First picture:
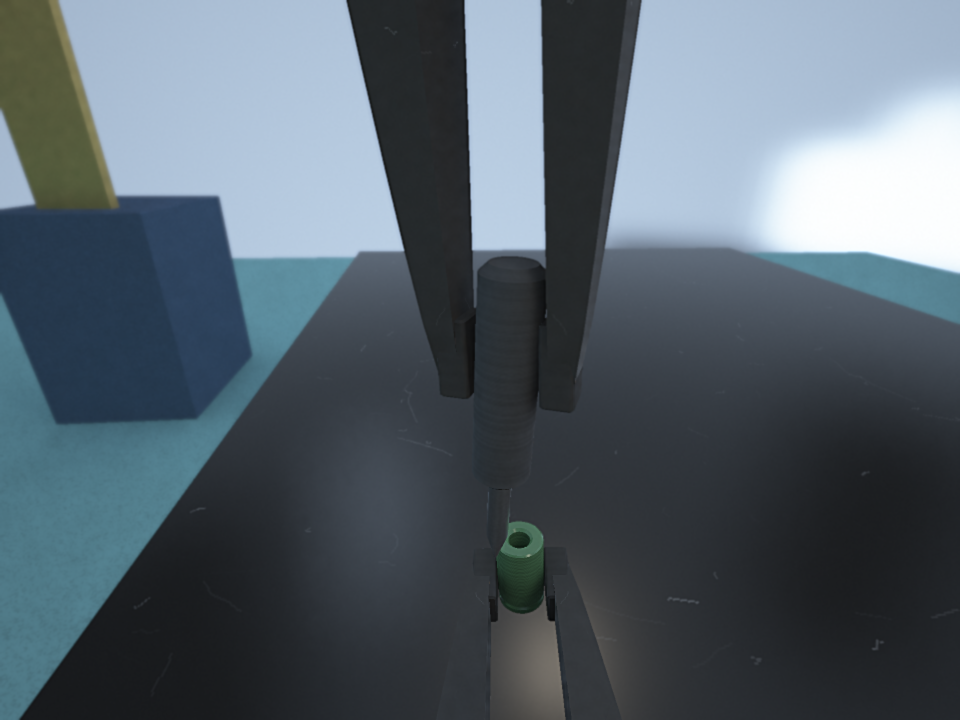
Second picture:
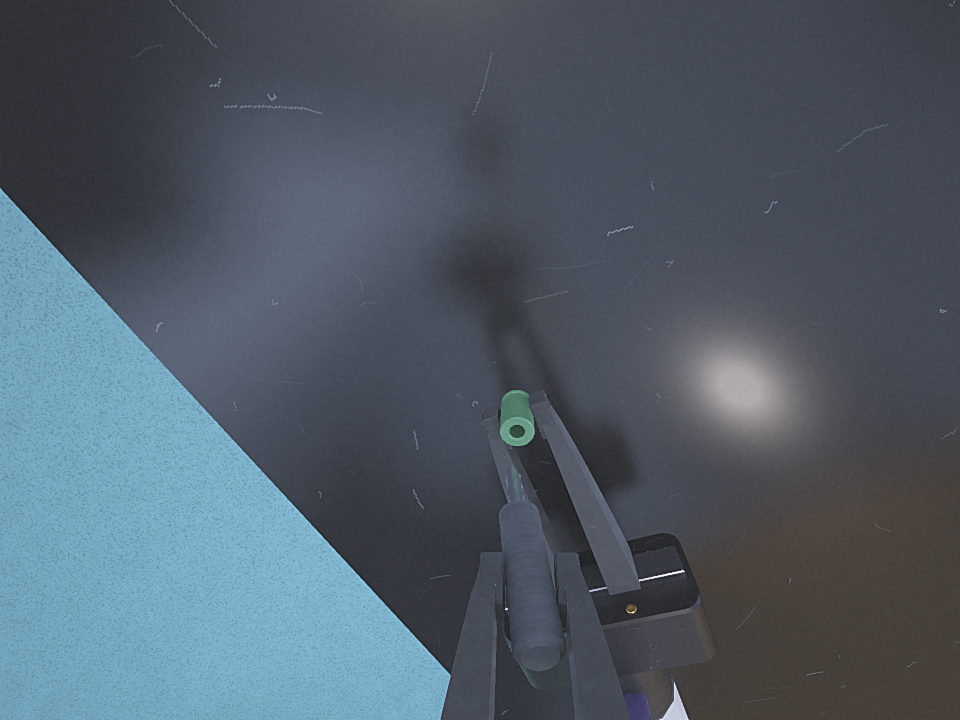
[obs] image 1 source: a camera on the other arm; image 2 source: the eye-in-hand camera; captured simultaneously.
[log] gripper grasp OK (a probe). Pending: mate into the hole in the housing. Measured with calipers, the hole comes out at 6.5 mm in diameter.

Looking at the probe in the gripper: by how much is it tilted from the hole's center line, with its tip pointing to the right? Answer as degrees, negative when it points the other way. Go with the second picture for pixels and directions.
-5.7
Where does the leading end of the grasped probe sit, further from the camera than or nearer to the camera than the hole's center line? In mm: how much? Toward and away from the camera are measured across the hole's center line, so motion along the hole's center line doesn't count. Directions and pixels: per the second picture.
Further, 12.2 mm
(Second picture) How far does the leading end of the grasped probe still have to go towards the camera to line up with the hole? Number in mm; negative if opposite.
12.2
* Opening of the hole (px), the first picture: (519, 537)
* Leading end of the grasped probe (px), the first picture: (495, 556)
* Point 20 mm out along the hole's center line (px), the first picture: (516, 483)
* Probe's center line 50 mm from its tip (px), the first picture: (505, 397)
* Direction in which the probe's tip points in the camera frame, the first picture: [-0.03, 0.90, 0.44]
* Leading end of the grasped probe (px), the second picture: (511, 463)
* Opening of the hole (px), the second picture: (517, 432)
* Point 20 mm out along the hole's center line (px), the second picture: (517, 463)
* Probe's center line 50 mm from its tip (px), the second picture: (526, 561)
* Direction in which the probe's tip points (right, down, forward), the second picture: [-0.03, -0.43, 0.90]
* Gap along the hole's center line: 4.2 mm
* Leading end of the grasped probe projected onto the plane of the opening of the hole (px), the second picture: (511, 456)
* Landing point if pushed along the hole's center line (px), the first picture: (496, 567)
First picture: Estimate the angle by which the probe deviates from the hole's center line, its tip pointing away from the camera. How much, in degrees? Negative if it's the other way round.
1.9
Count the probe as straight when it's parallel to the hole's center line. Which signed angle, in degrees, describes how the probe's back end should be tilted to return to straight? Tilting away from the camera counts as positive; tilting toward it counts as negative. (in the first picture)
+1.9°
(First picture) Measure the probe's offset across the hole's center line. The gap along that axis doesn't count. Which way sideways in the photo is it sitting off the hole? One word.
left
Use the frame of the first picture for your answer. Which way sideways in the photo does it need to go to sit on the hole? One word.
right
